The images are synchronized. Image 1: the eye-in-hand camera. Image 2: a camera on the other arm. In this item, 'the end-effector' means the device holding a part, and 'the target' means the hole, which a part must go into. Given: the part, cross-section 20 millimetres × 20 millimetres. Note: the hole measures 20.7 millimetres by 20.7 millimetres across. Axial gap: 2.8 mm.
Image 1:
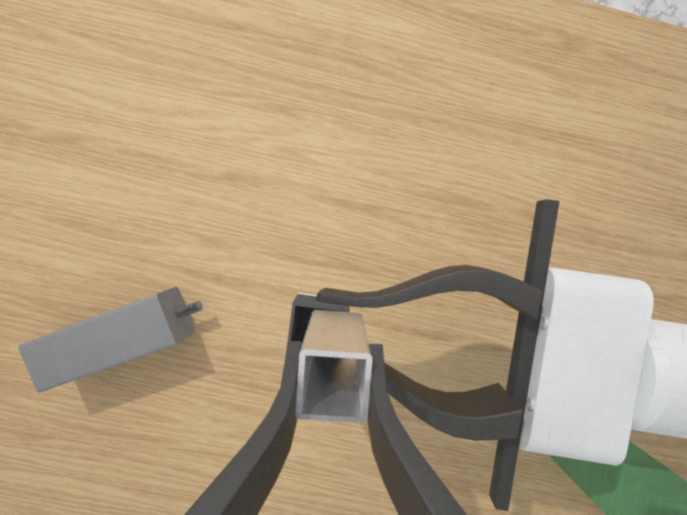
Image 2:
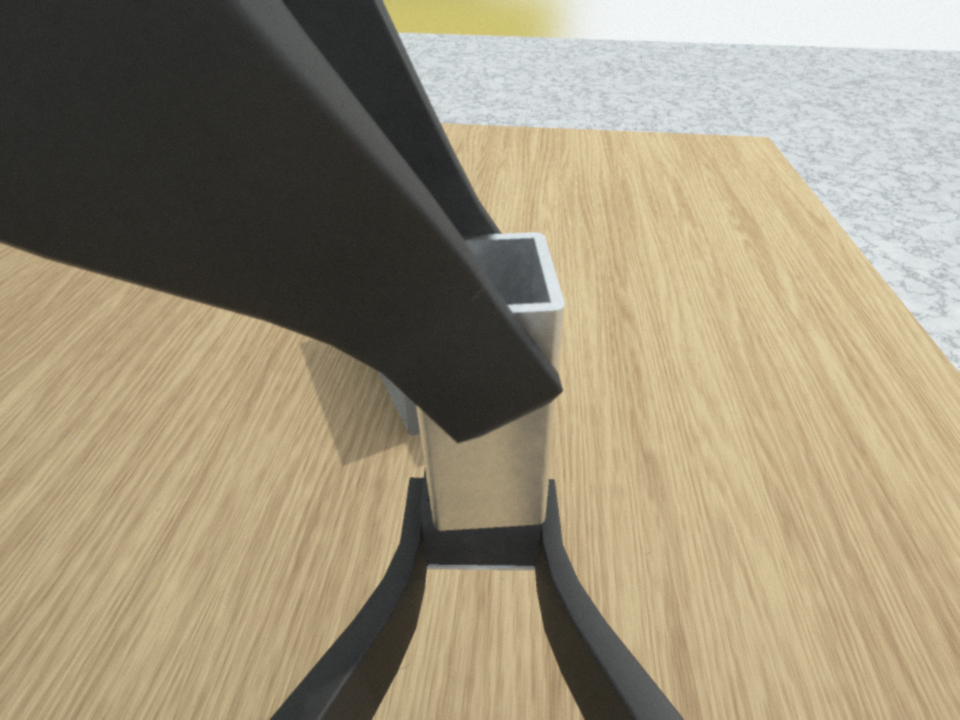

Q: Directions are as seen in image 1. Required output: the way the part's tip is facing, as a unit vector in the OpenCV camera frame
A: [-0.01, -0.09, 1.00]
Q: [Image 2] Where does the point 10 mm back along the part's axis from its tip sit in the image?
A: (485, 446)
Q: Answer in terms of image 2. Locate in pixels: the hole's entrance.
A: (482, 459)
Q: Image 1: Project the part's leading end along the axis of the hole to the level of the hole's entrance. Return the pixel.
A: (336, 334)
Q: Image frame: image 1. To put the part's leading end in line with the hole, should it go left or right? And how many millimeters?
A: 7.5 mm left
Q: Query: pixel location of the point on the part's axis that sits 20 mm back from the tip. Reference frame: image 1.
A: (335, 353)
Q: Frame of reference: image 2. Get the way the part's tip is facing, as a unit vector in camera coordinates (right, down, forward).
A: [0.02, 0.76, 0.65]
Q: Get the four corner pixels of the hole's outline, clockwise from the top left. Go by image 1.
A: (295, 305), (346, 312), (339, 362), (288, 355)
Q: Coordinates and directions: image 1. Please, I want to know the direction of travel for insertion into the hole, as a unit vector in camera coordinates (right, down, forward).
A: [-0.02, -0.06, 1.00]
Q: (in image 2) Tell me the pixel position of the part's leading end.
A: (486, 480)
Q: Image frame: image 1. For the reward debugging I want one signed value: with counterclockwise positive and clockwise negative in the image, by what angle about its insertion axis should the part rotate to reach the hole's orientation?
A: -4°
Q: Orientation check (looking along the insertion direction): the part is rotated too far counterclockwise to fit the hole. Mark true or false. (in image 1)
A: True
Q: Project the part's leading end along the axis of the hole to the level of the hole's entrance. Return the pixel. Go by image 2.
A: (486, 489)
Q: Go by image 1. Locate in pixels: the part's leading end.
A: (336, 336)
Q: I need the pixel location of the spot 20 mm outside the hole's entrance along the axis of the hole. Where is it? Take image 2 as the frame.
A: (483, 388)
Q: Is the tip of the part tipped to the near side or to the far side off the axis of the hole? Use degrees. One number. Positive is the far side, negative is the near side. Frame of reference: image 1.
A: -2
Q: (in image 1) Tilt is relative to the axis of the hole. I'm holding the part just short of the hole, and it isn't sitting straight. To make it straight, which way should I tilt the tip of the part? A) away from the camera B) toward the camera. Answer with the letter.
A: A
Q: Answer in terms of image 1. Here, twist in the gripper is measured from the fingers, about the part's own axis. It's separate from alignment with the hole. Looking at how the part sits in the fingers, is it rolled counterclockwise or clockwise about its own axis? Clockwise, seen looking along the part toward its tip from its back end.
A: clockwise
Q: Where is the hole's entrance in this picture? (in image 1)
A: (317, 334)
